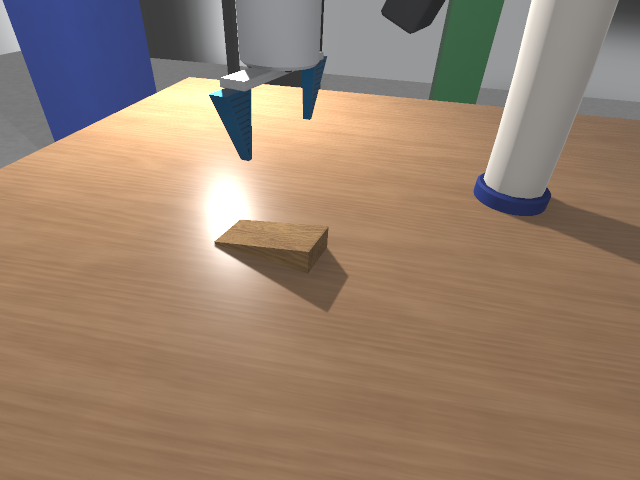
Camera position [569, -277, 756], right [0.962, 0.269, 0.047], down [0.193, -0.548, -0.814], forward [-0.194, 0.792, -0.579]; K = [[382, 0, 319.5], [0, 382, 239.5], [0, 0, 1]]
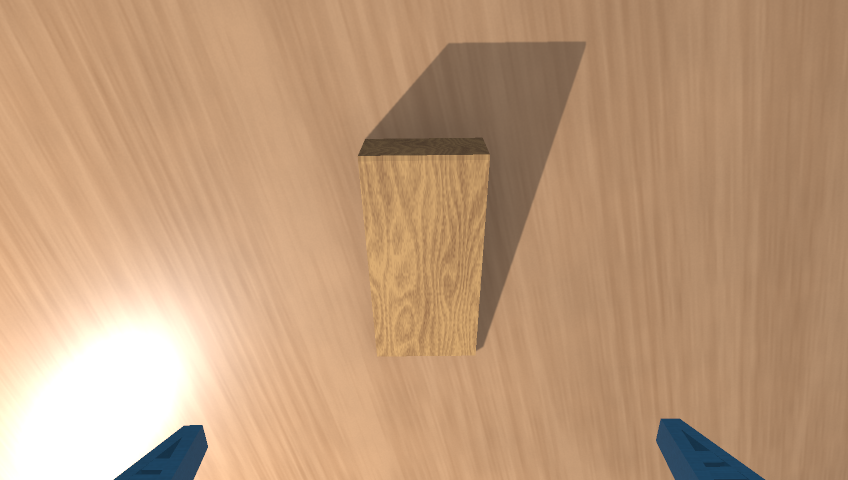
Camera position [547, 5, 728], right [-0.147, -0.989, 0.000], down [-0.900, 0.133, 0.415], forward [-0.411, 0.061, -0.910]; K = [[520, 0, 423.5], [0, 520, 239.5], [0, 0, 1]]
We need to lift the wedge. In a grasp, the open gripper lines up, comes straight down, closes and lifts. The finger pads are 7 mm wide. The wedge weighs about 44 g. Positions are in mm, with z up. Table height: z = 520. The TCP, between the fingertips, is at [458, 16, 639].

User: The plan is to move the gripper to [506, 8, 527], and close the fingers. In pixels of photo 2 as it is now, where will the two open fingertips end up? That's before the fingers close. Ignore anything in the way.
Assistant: [296, 122] and [564, 117]

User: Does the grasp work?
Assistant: No.

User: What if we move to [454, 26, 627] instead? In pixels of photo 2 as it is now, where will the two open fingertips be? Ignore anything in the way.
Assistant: [189, 416] and [596, 410]
